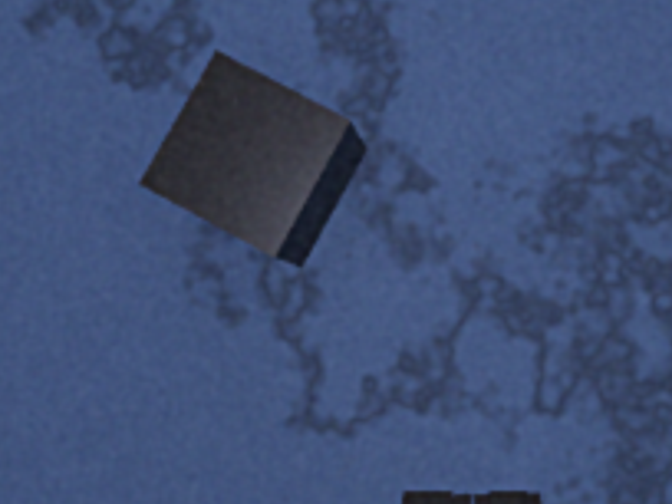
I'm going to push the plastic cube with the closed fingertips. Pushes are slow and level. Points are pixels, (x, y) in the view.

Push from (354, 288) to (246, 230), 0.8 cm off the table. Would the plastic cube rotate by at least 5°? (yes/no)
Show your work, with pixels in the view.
In the view, it goes mostly left.
The center of mass is at (261, 165). Projected to the push's height, it's at (270, 172).
The push's line passes below the center of mass.
Pushing left, below the center of mass, turns it clockwise.
Answer: yes
